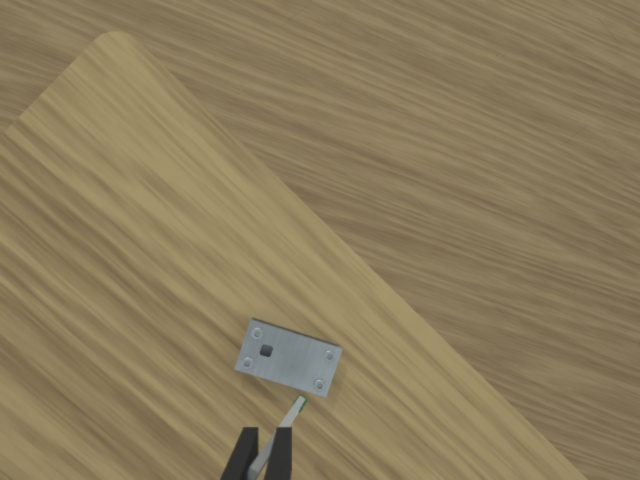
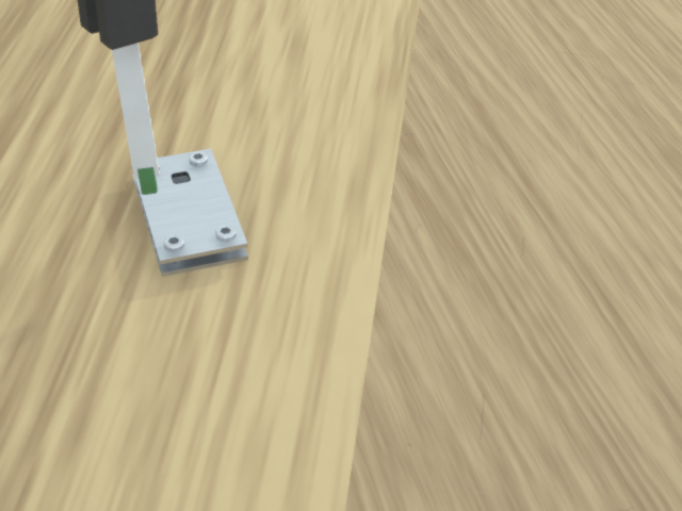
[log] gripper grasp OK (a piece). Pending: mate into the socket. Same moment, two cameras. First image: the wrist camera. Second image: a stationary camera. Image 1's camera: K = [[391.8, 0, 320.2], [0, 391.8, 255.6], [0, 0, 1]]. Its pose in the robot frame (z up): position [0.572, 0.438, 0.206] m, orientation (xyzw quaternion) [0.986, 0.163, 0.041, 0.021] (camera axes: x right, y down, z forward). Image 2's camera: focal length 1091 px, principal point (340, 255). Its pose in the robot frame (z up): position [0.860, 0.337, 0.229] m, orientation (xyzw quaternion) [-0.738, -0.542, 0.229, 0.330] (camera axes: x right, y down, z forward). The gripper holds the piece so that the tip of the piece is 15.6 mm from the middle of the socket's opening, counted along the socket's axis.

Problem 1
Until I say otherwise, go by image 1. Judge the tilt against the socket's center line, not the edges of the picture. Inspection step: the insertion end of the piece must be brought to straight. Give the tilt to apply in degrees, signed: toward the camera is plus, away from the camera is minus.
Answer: 3.5°
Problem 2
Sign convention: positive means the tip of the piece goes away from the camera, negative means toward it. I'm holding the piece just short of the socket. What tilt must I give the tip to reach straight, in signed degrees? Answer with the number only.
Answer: -3.5
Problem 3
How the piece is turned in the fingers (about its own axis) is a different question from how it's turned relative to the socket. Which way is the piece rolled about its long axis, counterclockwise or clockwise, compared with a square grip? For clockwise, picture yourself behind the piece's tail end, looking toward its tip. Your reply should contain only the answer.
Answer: Clockwise
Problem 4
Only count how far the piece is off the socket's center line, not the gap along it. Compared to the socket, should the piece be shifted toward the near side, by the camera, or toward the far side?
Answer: Toward the near side, 19 mm.
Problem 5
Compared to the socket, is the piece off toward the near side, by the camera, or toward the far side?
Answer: Toward the far side, 19 mm.
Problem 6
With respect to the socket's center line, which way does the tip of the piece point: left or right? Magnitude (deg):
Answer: Right, 14.7 degrees
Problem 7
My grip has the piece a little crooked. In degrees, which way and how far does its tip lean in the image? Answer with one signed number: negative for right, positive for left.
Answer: -14.7°
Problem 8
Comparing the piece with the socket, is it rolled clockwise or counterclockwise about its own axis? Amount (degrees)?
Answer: Clockwise, 8.6 degrees
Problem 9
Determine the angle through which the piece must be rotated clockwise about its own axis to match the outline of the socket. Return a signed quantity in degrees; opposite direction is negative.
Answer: -8.6
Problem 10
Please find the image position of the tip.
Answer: (301, 400)
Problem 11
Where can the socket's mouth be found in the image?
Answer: (266, 350)
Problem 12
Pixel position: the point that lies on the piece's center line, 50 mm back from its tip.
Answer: (270, 447)
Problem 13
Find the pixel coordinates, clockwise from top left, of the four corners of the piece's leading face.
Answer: (299, 393), (308, 398), (303, 407), (295, 401)
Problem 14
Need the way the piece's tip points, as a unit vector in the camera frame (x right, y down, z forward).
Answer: [0.18, 0.02, 0.98]
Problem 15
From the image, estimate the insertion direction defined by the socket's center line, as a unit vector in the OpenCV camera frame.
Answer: [-0.07, -0.05, 1.00]
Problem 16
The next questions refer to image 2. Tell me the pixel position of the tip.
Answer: (149, 191)
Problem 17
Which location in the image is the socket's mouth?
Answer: (180, 177)
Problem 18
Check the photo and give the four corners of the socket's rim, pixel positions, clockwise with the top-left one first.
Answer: (170, 174), (187, 171), (190, 181), (174, 184)
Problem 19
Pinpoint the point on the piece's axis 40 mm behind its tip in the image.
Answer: (127, 63)
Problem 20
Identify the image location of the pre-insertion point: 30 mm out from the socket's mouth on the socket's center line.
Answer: (173, 101)
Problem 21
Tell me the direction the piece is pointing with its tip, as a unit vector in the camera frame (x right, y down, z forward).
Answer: [0.07, 0.88, 0.47]
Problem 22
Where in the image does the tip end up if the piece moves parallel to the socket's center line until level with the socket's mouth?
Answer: (154, 230)
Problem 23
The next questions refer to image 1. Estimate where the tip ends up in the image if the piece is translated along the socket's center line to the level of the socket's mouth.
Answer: (301, 387)
